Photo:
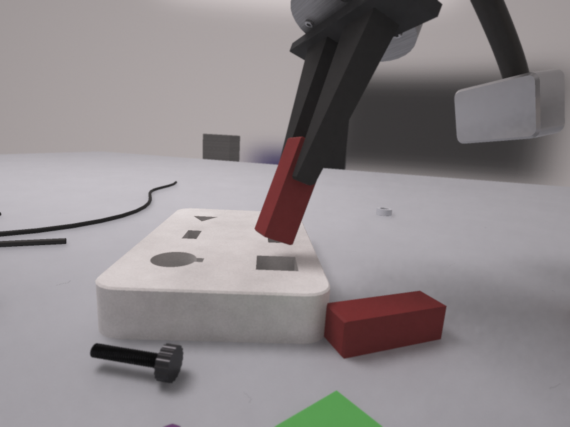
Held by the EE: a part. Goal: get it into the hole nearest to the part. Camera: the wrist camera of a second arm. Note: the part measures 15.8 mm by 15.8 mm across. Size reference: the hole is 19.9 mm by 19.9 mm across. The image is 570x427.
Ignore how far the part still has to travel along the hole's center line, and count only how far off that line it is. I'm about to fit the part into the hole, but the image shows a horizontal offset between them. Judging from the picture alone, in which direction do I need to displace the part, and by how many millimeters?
Right, 2.7 mm.

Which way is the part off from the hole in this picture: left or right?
left

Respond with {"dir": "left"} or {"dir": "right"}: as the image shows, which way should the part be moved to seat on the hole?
{"dir": "right"}

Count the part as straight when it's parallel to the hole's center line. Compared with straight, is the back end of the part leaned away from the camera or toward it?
Away from the camera

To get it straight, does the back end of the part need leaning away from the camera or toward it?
Toward the camera

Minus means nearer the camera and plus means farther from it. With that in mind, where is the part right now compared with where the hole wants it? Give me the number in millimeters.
+6.0 mm

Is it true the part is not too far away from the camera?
No

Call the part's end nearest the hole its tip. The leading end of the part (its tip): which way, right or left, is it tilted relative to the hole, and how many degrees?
Left, 17°

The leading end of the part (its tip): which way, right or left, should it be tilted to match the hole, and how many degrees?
Right, 17°
